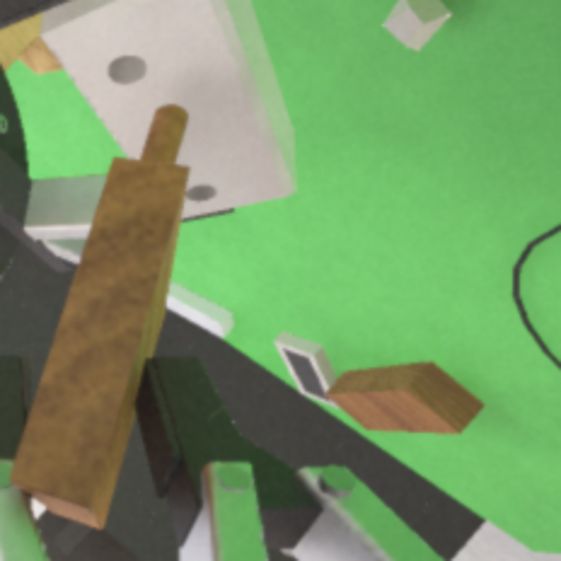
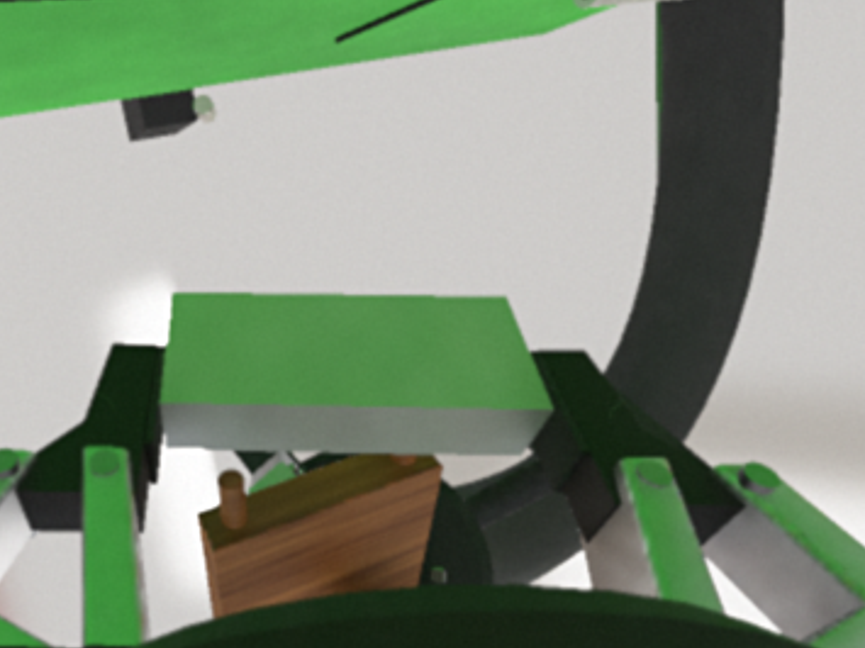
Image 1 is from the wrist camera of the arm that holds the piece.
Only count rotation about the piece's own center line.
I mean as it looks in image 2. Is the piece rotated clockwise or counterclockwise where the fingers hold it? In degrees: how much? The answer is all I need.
clockwise, 14 degrees

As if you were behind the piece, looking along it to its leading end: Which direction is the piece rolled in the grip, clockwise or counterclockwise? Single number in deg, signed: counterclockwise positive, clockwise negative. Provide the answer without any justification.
14
